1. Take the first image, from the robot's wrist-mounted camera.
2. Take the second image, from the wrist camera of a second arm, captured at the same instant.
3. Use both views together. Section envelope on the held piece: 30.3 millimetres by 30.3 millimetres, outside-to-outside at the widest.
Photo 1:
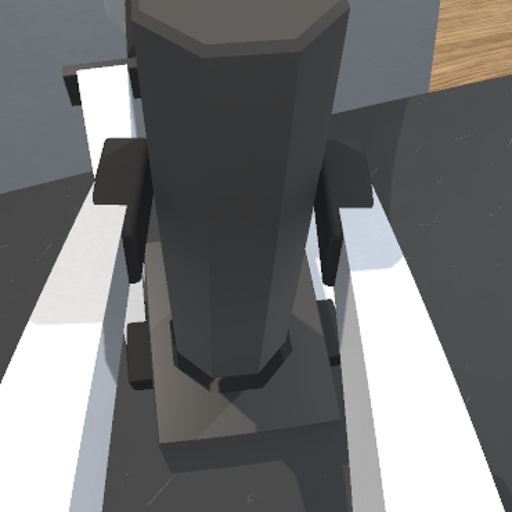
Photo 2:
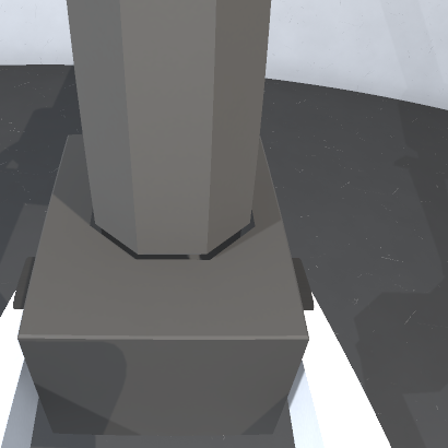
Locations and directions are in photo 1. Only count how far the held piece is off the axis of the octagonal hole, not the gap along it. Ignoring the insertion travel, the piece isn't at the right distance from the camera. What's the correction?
Bring it closer to the camera.
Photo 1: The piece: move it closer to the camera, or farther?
Closer
